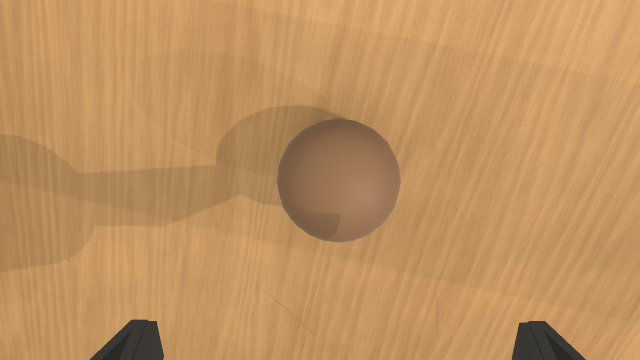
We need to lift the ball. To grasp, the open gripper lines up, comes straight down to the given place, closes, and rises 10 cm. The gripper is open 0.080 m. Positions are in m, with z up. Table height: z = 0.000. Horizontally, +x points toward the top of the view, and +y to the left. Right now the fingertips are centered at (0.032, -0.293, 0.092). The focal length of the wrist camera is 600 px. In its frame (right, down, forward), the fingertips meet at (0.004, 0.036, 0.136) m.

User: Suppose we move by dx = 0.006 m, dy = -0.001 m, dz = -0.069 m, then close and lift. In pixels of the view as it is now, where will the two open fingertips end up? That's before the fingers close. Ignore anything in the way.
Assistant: (215, 164) and (465, 164)

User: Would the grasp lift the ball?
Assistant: Yes
